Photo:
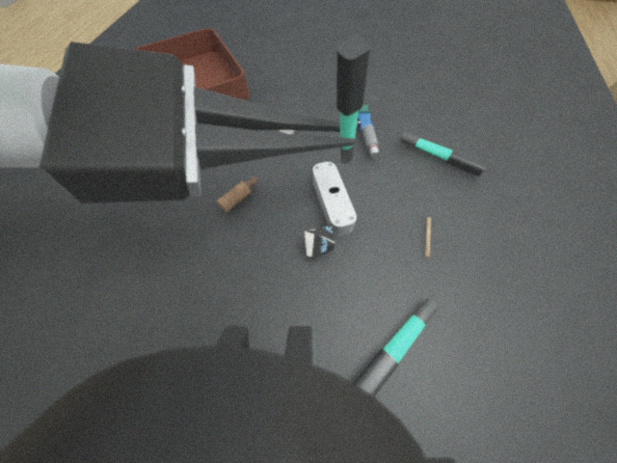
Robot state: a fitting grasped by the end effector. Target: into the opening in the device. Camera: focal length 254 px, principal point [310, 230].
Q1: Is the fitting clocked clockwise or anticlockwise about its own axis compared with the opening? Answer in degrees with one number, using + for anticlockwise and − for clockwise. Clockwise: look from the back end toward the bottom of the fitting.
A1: +19

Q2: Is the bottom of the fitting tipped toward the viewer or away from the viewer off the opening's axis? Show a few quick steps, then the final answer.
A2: If it were straight, the fitting would be seen about 44° from end-on
It's seen about 35° from end-on
Its back end leans 44 - 35 = 9° toward the viewer, so its bottom points away from the viewer
Answer: Away

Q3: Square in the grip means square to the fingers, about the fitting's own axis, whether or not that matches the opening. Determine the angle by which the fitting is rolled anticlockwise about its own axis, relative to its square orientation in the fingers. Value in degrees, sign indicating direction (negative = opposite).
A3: +24

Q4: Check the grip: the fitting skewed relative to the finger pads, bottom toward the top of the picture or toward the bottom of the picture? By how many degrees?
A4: 0 deg
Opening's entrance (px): [334, 190]
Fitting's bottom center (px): [346, 159]
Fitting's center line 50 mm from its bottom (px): [349, 117]
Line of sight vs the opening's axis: 37 deg
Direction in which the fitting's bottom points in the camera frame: [0.09, 0.34, 0.94]
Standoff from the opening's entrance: 41.2 mm
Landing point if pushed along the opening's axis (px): [342, 187]
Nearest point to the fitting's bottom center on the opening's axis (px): [337, 162]
